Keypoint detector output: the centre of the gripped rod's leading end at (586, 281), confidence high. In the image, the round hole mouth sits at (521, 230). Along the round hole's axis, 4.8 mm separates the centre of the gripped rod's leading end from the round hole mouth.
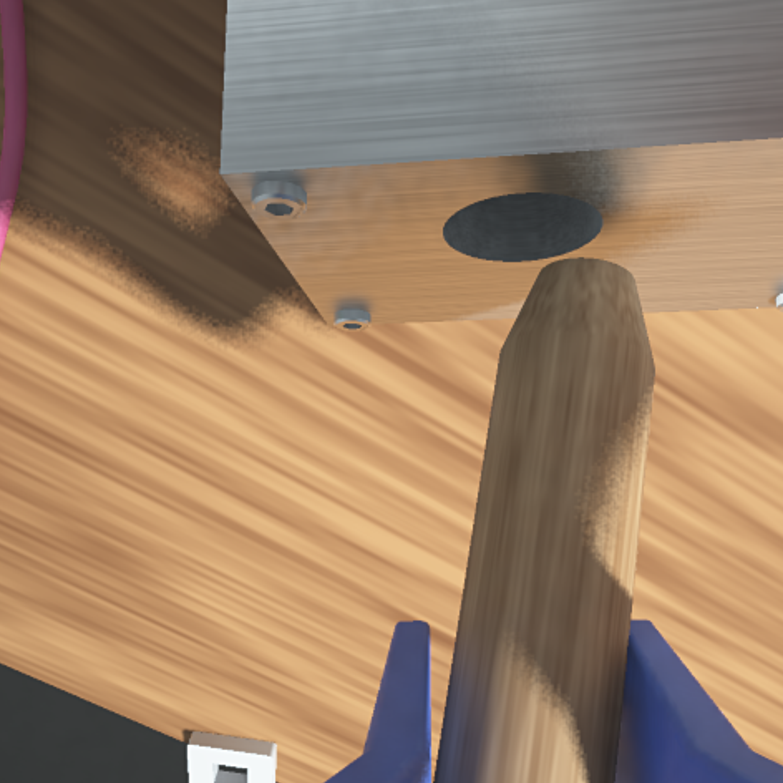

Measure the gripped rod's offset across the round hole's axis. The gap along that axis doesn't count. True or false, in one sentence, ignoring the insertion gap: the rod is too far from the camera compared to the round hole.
True, it is too far from the camera.
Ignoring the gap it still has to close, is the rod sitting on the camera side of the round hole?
No
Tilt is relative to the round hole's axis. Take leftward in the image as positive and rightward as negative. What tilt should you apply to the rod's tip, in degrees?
9°
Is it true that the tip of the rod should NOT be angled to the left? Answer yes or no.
no
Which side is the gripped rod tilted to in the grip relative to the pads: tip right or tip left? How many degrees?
Right, 10°
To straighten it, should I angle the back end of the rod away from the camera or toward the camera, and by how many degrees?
Away from the camera, 7 degrees
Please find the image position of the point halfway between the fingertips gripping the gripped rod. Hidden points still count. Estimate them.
(522, 704)
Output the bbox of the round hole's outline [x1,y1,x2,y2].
[442, 192, 602, 261]
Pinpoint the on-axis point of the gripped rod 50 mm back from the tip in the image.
(541, 637)
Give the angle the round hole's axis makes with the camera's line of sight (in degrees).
65°
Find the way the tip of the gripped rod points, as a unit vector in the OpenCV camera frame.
[0.17, -0.95, 0.26]
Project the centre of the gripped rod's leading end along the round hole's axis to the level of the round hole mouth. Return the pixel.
(584, 250)
